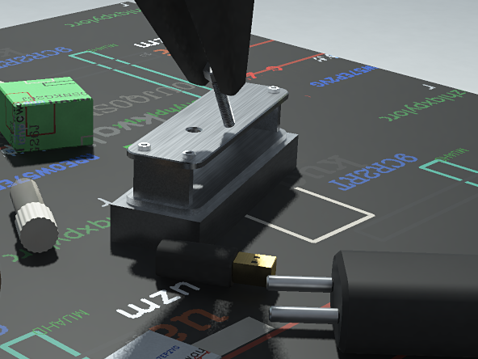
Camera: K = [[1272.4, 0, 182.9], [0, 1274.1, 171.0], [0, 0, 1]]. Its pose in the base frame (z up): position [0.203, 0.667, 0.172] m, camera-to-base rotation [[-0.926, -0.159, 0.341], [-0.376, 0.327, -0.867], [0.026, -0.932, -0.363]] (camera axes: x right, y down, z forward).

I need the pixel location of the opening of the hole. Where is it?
[193, 129]
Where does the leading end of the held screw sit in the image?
[229, 124]
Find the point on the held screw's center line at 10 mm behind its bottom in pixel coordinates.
[223, 102]
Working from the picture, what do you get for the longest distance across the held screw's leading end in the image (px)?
12 px
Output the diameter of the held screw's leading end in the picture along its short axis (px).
8 px
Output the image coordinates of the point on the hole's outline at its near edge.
[193, 131]
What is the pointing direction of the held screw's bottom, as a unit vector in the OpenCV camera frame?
[0.22, 0.67, 0.71]
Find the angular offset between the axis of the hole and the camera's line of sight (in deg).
71°
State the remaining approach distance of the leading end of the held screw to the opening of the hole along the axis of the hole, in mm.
3 mm
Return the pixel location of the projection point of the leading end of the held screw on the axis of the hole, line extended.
[194, 122]
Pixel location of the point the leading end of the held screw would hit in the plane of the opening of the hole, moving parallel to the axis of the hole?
[229, 131]
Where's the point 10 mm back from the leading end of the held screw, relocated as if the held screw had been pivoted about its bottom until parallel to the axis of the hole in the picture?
[230, 95]
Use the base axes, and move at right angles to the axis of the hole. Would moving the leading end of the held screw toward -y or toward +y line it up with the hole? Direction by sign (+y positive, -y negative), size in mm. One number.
+4
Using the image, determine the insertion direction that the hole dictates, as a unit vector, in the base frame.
[0.00, 0.00, -1.00]
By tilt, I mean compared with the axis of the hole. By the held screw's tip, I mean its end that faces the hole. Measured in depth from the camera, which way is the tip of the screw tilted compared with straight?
Away from the camera
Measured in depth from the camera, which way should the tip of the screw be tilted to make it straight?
Toward the camera
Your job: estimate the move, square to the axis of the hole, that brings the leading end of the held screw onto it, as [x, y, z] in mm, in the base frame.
[11.2, 3.6, 0.0]
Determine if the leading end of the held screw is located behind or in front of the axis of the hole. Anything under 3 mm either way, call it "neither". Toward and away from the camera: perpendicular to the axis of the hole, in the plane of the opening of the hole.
neither
